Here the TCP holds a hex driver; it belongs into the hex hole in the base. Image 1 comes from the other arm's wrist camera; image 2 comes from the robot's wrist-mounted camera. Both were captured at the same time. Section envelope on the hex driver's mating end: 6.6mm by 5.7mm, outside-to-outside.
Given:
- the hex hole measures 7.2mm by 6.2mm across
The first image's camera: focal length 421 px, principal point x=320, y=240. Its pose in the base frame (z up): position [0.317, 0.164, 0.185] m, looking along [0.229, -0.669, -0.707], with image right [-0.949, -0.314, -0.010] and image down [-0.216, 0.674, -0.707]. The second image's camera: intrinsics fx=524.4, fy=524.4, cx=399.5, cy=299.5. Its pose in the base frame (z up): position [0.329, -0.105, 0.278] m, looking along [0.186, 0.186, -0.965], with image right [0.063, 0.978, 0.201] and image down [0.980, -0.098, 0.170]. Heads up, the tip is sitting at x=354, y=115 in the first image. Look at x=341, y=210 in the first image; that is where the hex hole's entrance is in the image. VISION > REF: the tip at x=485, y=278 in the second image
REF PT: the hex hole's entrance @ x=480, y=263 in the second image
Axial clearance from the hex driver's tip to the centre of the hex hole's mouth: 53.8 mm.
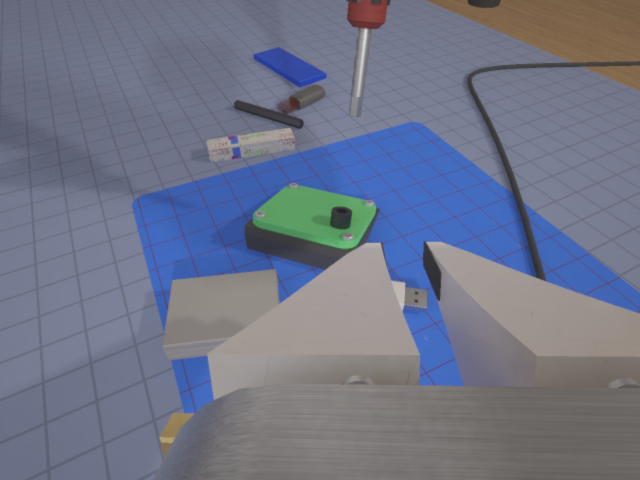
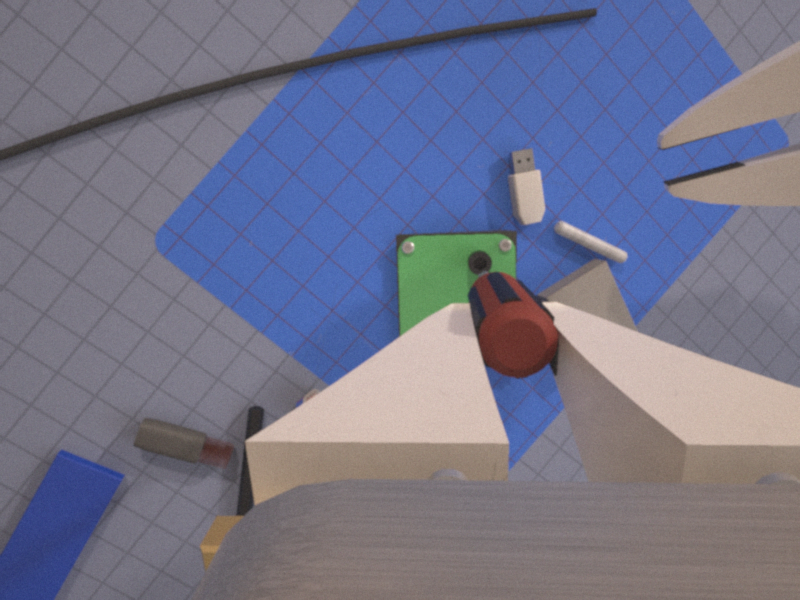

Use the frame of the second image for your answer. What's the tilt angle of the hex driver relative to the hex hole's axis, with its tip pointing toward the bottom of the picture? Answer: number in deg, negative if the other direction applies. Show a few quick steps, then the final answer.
Tip at x=485, y=278
50 mm back along its center line: x=497, y=302
If it were straight, that would be at x=496, y=301
The difference has a component of 1.3 px toward the bottom of the picture
At about 3.11 px/mm, that's 1.3 / 3.11 = 0.4 mm
Its tail end leans asin(0.4 / 50) = 0° that way
Final answer: 0
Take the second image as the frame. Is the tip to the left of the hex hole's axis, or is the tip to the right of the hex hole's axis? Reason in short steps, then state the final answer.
Tip at x=485, y=278, hex hole at x=480, y=263
Gap along the axis ≈ 53.8 mm
Pushed straight in, it lands at x=477, y=263
Its miss has a component of 2.8 px left
Scale that way ≈ 1.98 px/mm
Offset = 2.8 / 1.98 = 1.4 mm
Final answer: Left
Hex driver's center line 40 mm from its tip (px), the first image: x=364, y=29
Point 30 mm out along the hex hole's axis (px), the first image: x=348, y=160
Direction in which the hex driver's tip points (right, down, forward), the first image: [-0.08, 0.87, 0.49]
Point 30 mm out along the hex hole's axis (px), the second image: x=484, y=271
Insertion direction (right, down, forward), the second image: [0.08, -0.18, 0.98]
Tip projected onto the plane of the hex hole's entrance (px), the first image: x=342, y=209
